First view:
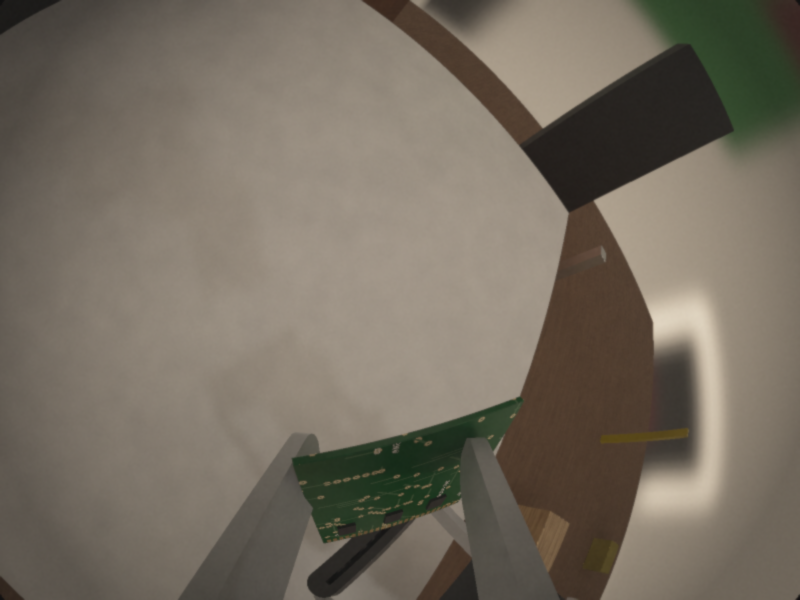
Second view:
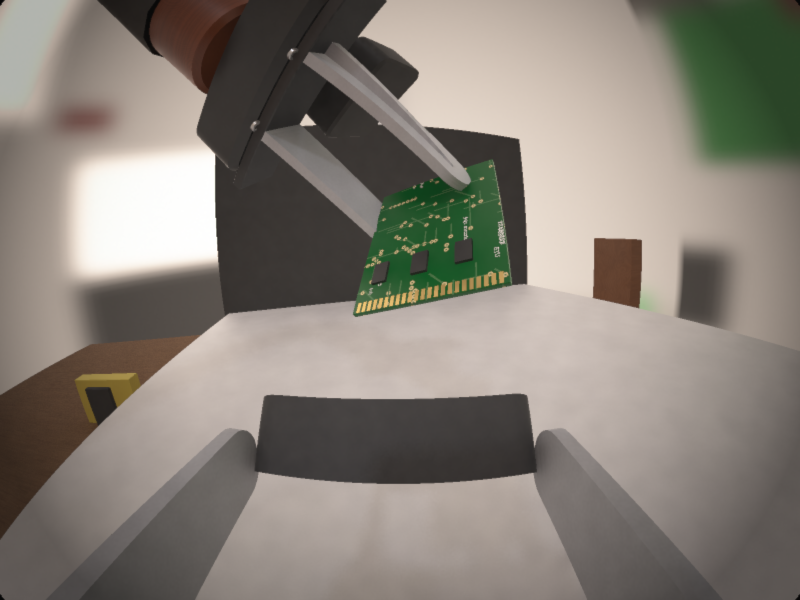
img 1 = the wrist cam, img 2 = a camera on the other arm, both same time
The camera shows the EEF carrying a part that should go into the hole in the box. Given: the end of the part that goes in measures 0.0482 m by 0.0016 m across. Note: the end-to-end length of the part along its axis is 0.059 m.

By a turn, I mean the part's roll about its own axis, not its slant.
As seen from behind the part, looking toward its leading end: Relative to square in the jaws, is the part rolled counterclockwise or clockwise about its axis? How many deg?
counterclockwise, 23°
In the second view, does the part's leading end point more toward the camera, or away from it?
toward
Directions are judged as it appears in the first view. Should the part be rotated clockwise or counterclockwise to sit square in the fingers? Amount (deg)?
clockwise, 23°
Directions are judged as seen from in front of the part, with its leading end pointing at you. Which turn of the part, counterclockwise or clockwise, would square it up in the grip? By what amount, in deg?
counterclockwise, 23°
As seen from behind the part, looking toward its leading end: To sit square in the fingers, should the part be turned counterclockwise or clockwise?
clockwise
